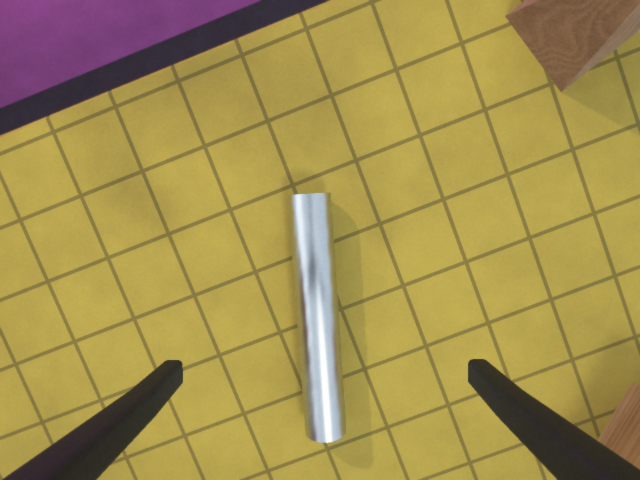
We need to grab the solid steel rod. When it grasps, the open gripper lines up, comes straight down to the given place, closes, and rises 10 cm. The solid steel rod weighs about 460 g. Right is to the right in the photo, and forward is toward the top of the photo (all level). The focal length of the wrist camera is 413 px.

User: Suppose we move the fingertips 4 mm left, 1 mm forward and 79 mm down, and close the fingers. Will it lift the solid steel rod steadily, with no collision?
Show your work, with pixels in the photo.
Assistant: Open fingertips: [222, 314] and [412, 313]
Their height above the table: 8 mm
Way in: clear.
The fingers overlap it by 15 mm from their tips.
Width at the pads: 23 mm
Once gripped, the pads press on it head-on.
Weight: about 460 g
Center of mass: [317, 315], 0 mm horizontally from the middle of where it's gripped
The pads can hold that.
Answer: Yes.

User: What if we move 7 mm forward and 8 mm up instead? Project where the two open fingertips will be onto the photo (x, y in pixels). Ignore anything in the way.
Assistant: [175, 363] and [475, 362]

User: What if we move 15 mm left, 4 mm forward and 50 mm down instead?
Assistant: [185, 324] and [402, 323]

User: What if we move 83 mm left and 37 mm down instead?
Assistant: [34, 340] and [263, 339]

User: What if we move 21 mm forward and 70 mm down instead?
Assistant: [225, 282] and [424, 281]

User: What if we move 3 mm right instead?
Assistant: [189, 372] and [474, 371]
